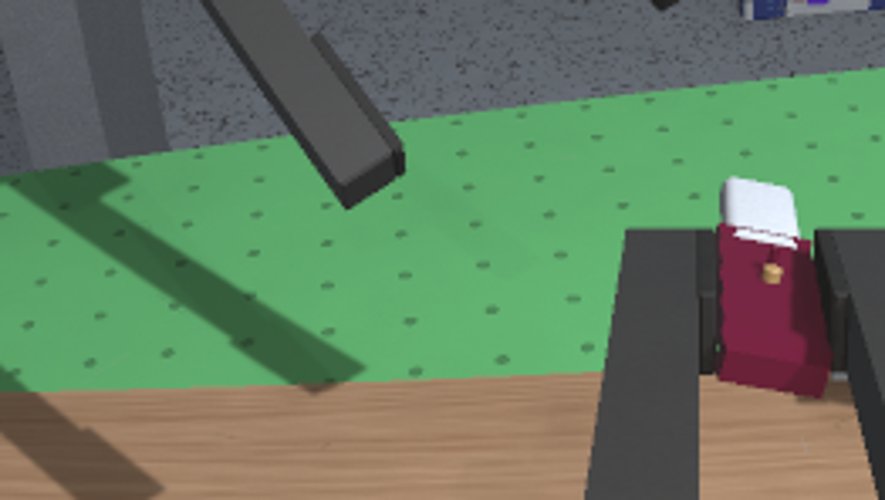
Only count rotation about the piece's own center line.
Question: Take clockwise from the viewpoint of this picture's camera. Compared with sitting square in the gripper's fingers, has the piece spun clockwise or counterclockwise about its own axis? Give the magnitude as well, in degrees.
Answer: clockwise, 12°
